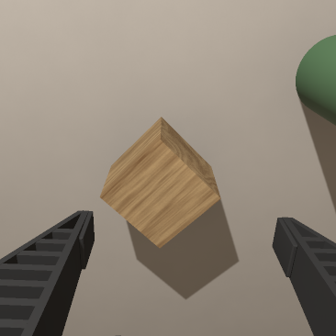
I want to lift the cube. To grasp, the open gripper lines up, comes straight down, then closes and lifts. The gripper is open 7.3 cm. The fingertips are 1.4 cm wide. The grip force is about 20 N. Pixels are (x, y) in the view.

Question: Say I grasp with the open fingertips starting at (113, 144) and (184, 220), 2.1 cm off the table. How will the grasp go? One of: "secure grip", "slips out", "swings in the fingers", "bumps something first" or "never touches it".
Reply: secure grip
